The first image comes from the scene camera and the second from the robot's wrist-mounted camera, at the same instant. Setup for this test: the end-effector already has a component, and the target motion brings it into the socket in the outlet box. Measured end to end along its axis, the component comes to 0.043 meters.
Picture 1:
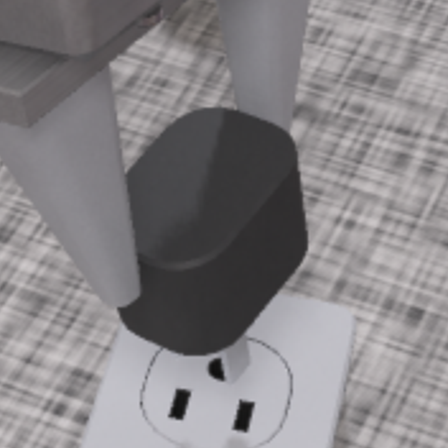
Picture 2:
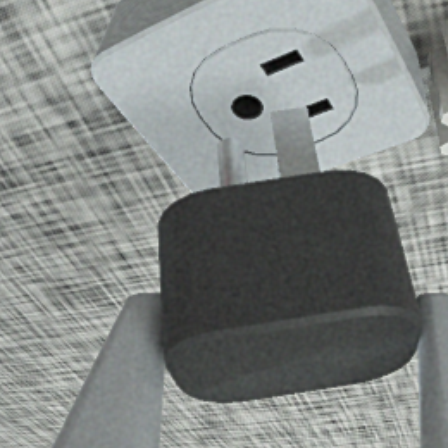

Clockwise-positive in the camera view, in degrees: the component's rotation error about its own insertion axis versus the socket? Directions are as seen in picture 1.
23°
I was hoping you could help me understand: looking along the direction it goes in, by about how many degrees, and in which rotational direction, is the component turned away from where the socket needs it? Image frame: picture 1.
23° clockwise
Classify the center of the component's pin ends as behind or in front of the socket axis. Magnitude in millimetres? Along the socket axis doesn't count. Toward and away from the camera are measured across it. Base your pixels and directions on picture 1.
Behind, 1.1 mm
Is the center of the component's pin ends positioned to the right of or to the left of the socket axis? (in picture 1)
Right
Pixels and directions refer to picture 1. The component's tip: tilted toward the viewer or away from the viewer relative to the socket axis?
Away
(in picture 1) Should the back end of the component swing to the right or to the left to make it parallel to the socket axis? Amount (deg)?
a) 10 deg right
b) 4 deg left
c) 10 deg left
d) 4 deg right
a
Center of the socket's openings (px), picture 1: (217, 390)
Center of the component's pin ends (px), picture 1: (226, 342)
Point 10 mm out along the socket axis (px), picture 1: (219, 356)
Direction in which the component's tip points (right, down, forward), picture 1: [0.20, 0.56, 0.80]
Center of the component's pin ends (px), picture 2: (262, 139)
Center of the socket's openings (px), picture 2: (273, 96)
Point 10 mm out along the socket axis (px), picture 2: (271, 130)
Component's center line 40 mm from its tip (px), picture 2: (293, 344)
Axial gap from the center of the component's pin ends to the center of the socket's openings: 12.7 mm
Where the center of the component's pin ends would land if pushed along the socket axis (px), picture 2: (265, 95)
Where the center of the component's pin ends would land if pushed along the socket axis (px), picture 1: (222, 386)
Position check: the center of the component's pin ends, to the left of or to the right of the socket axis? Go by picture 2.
Left
